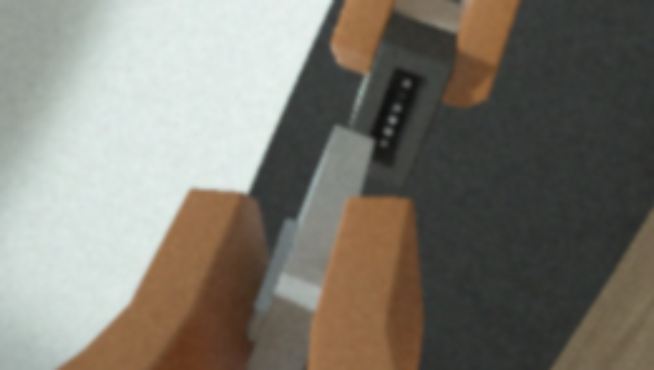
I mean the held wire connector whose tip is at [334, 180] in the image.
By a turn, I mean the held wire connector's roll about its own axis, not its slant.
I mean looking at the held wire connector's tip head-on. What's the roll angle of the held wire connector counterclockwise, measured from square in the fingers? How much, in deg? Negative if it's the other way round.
24
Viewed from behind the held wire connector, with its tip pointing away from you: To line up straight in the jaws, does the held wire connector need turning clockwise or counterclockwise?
Counterclockwise
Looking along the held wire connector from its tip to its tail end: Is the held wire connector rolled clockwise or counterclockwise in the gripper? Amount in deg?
24° counterclockwise
